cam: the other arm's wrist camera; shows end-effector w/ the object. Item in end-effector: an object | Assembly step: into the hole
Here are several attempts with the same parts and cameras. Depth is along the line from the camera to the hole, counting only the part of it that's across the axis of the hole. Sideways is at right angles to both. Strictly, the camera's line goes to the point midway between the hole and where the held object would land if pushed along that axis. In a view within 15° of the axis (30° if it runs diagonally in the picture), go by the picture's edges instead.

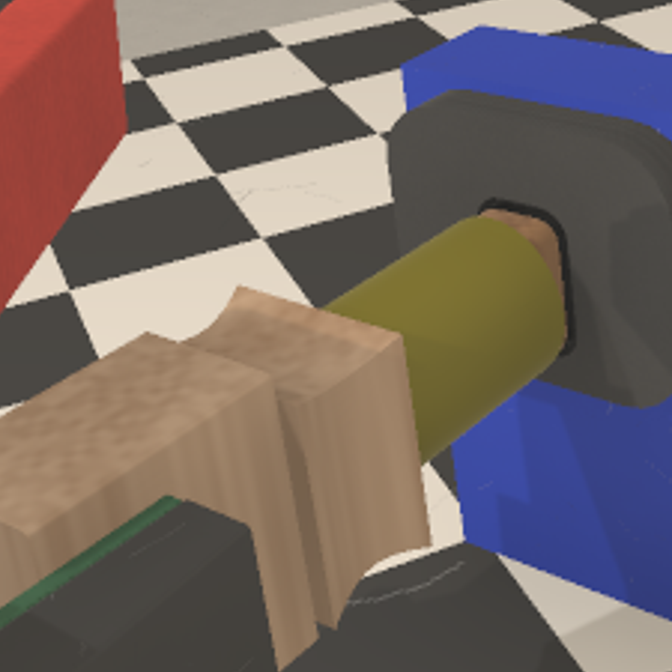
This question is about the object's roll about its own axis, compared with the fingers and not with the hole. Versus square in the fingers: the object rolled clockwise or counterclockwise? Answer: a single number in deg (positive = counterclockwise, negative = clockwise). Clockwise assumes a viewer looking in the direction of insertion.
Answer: 0
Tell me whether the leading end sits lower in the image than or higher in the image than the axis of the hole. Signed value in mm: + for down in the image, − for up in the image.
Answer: 0.0
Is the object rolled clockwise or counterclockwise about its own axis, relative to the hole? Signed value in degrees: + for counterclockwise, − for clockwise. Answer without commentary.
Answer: 0
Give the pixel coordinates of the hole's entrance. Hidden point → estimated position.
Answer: (526, 277)

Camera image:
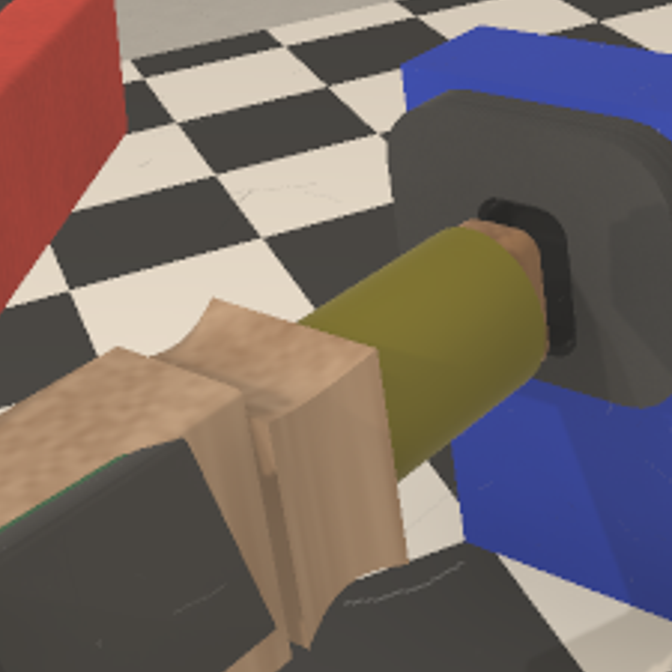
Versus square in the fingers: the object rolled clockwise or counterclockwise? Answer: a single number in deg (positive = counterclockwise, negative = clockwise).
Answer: -26
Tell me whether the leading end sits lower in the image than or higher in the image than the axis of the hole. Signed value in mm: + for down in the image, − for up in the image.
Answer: -0.3
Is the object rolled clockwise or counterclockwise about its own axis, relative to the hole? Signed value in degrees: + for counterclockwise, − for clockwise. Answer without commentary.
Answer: 0
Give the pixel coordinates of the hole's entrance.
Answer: (526, 277)

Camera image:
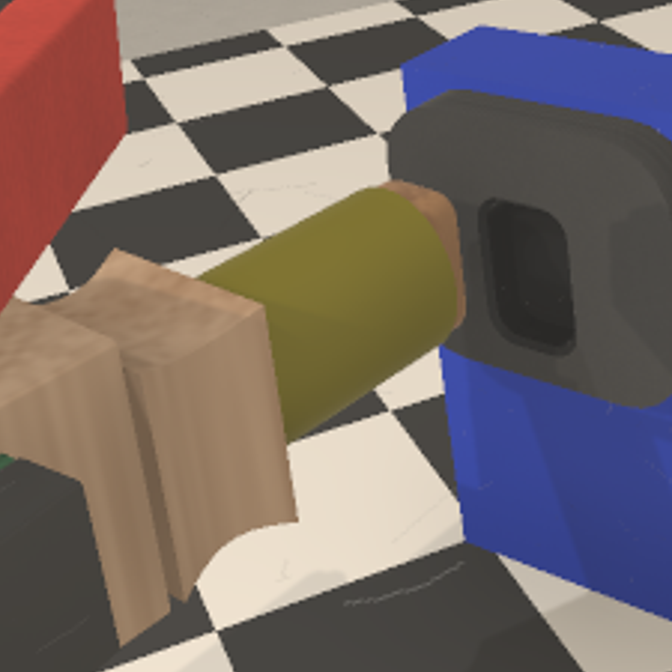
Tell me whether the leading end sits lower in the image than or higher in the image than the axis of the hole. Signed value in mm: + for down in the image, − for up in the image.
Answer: -11.1
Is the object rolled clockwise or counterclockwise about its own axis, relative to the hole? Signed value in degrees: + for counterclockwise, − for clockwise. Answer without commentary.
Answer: -1
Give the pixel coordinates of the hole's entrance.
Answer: (526, 277)

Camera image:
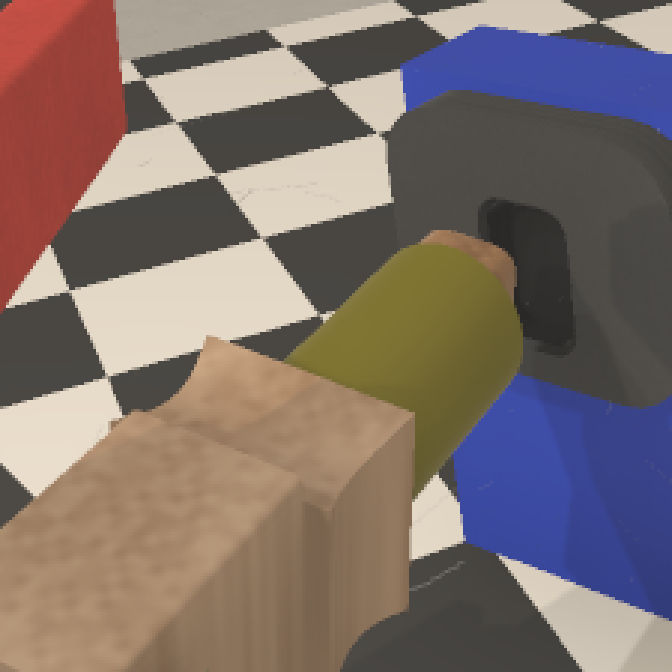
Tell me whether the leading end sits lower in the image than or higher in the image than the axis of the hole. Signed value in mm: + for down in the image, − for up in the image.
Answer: -2.1
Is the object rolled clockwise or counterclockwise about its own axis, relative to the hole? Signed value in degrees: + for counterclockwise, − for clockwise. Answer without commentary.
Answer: -12
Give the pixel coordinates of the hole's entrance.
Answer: (526, 277)

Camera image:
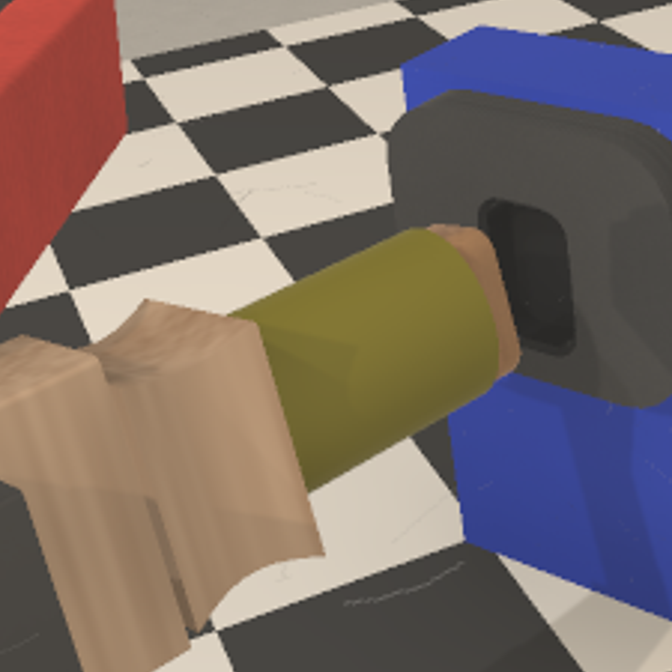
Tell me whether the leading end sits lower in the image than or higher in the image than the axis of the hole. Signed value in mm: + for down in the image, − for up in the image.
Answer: -2.0
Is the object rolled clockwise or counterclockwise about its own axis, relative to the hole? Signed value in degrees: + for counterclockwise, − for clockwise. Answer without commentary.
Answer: +12
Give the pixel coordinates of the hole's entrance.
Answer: (526, 277)

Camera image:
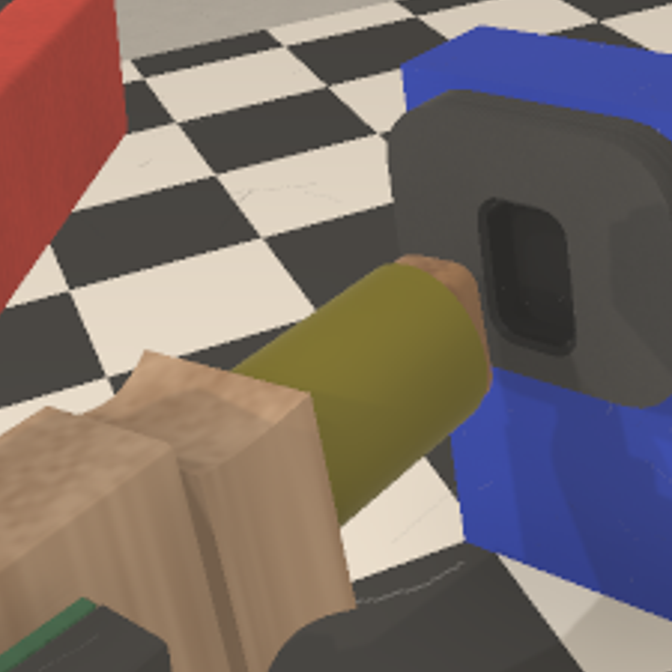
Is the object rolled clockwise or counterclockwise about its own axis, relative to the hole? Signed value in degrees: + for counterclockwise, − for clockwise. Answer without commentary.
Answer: +2
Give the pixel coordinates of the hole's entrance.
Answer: (526, 277)

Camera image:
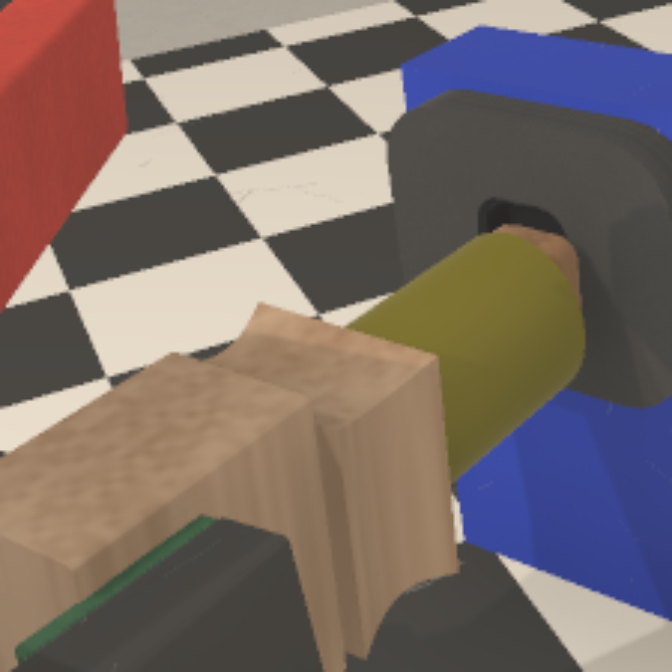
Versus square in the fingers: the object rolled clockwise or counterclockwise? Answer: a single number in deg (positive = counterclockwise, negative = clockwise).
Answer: -8
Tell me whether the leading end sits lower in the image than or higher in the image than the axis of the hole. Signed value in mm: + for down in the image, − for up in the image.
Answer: +3.2
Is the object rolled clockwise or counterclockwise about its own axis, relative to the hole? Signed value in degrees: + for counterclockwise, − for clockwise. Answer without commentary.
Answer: -2
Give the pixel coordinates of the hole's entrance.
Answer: (526, 277)

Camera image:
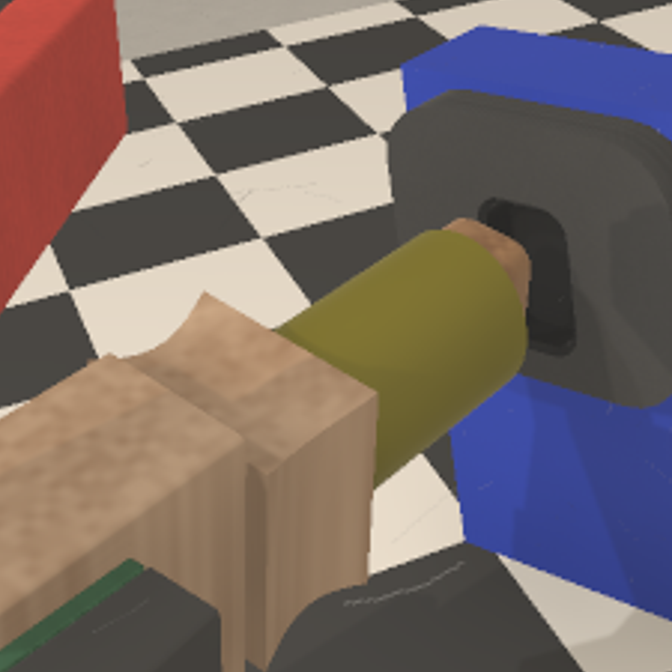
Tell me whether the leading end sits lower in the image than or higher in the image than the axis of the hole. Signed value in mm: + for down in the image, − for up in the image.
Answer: -1.7
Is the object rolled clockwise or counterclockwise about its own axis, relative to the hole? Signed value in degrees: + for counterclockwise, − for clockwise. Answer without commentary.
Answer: -14
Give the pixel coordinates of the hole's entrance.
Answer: (526, 277)
